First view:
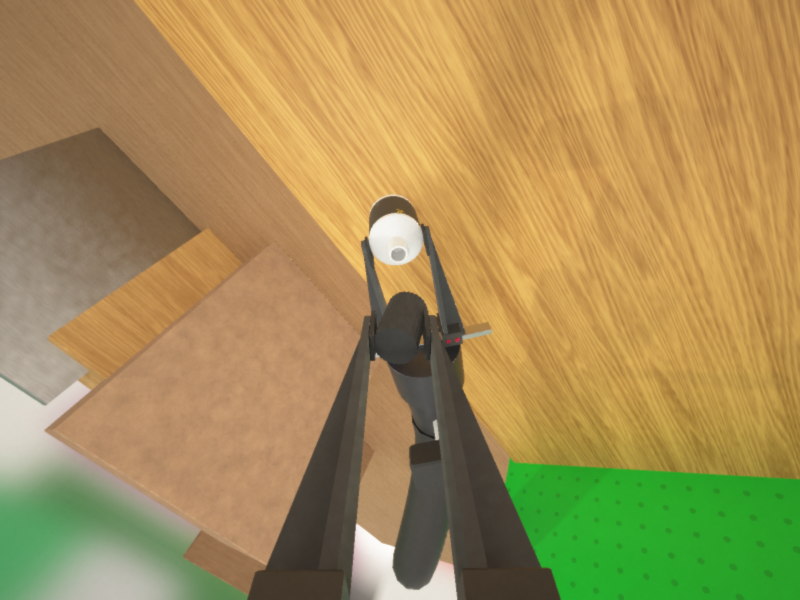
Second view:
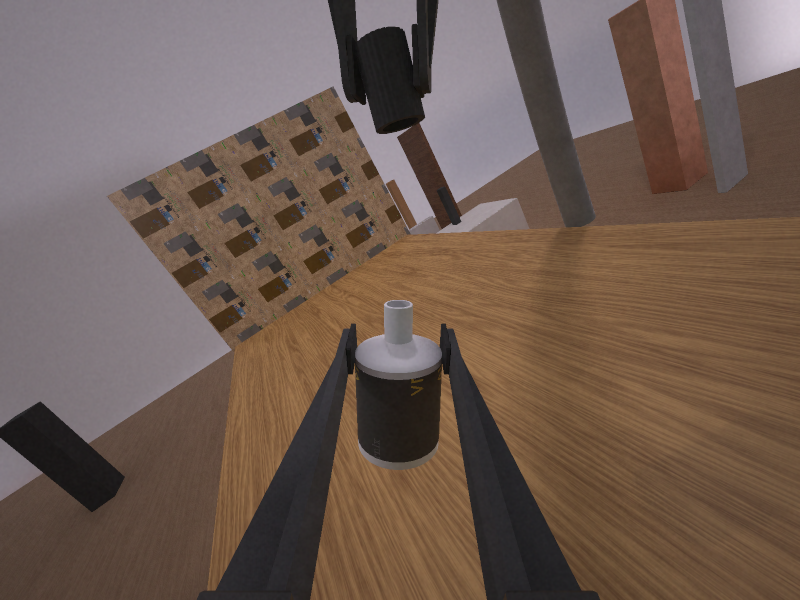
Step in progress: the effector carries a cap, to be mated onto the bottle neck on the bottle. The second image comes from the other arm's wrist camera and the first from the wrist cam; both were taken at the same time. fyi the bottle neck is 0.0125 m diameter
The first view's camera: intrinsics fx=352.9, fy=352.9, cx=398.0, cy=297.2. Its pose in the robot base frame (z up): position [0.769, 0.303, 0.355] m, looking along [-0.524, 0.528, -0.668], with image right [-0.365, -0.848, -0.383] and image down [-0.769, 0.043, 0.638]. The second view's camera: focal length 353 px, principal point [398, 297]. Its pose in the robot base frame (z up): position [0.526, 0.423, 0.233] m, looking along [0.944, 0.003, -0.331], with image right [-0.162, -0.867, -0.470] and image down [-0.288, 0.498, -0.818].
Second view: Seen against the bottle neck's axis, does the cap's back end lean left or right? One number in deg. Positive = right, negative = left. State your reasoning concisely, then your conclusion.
Leading end at [400, 124]
20 mm back along its center line: [386, 68]
If it were straight, that would be at [400, 65]
The difference has a component of 14.5 px left
At about 2.7 px/mm, that's 14.5 / 2.7 = 5.4 mm
Its back end leans asin(5.4 / 20) = 16° that way, so its leading end points right
Answer: -16
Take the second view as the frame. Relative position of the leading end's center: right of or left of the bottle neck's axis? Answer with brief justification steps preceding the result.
Leading end at [400, 124], bottle neck at [398, 303]
Gap along the axis ≈ 70.7 mm
Pushed straight on, it lands at [400, 300]
Its miss has a component of 1.9 px right
Scale that way ≈ 2.29 px/mm
Offset = 1.9 / 2.29 = 0.8 mm
Answer: Right
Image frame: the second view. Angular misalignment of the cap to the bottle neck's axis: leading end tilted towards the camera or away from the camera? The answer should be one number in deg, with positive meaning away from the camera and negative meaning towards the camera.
-4
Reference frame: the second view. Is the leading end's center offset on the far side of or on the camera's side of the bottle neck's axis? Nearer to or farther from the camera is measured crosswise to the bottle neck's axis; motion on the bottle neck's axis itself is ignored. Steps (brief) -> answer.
The second view: leading end at [400, 124], bottle neck at [398, 303]
The first view: leading end at [407, 308], bottle neck at [398, 254]
Let g be the gap along the axis, d the offset away from the second view's camera, and s the offset to the right in the second view
s ≈ 0.8 mm
In the second view it looks 68.9 mm out along the axis: 0.95 g + 0.31 d = 68.9
In the first view it looks 26.4 mm out along the axis: 0.44 g - 0.9 d - 0.06 s = 26.4
Solving: g = 70.8 mm, d = 5.2 mm
Answer: Far side
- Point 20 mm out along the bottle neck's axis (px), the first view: [400, 268]
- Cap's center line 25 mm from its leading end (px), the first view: [396, 340]
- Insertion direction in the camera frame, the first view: [-0.07, -0.54, 0.84]
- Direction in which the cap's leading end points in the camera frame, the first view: [0.21, -0.52, 0.83]
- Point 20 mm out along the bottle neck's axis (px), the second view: [398, 257]
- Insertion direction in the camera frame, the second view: [0.00, 0.96, 0.29]
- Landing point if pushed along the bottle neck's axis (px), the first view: [398, 247]
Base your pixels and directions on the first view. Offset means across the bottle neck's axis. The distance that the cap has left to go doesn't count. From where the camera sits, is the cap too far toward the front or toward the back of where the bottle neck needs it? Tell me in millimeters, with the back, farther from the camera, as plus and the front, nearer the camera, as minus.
-5.2 mm
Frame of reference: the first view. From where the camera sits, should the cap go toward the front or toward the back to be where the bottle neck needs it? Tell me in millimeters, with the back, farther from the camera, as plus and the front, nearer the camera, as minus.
+5.2 mm
